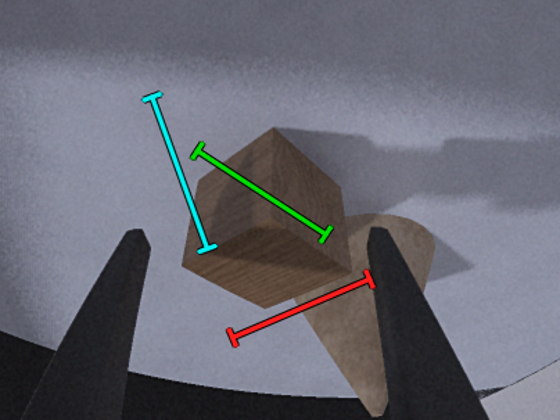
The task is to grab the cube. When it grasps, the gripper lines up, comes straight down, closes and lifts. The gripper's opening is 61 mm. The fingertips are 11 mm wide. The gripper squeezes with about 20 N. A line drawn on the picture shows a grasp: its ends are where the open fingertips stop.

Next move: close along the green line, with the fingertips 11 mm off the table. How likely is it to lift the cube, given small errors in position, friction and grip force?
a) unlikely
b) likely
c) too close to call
b
